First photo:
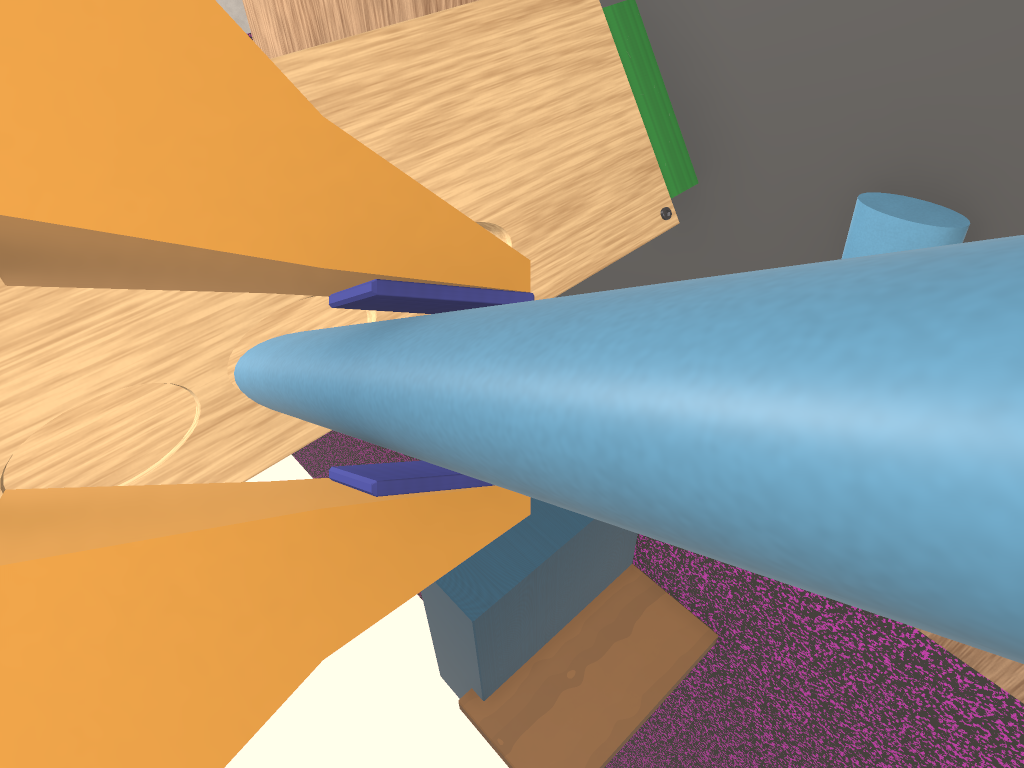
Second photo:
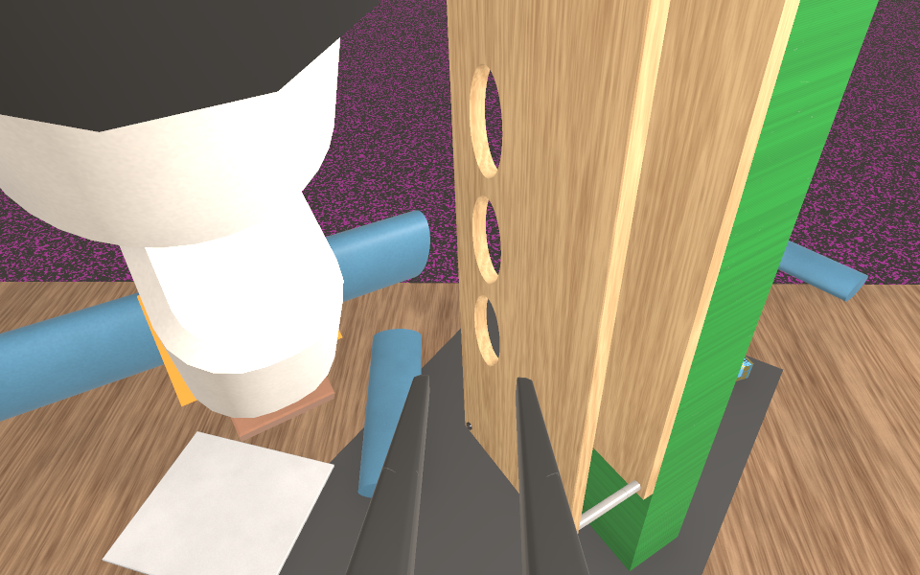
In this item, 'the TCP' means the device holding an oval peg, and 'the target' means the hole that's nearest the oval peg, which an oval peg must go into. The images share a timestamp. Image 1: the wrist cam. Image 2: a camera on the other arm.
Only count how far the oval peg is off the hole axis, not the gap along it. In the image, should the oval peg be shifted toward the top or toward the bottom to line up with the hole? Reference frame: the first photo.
Toward the top
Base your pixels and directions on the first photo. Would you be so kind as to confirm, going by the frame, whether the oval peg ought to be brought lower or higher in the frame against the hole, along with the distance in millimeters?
Higher, 7.9 mm
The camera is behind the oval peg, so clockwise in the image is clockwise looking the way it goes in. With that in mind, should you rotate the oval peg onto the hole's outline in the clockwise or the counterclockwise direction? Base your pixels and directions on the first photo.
Rotate it in the counterclockwise direction.
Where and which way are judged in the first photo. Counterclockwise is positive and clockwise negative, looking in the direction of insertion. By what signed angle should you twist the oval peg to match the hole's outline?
+29°
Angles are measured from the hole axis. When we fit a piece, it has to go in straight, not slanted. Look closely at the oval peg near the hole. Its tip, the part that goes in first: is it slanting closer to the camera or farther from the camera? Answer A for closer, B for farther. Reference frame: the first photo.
B
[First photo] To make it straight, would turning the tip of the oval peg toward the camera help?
Yes
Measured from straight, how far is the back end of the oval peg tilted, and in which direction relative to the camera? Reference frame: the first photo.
3°, toward the camera
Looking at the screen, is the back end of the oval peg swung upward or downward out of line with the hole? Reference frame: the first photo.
downward
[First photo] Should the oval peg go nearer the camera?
No
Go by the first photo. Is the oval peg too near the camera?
Yes
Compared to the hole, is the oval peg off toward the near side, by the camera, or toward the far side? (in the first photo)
Toward the near side, 3.3 mm.
